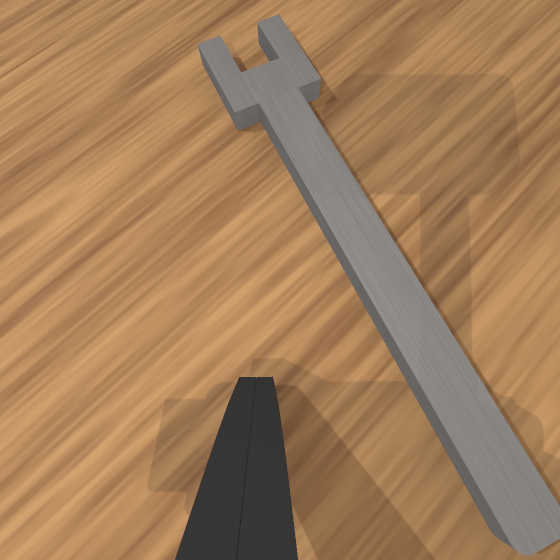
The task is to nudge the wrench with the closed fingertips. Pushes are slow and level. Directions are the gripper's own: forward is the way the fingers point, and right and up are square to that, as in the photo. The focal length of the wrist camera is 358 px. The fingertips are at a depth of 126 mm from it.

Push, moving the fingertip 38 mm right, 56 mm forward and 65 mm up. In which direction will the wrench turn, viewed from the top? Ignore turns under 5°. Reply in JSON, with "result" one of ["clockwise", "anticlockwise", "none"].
{"result": "none"}
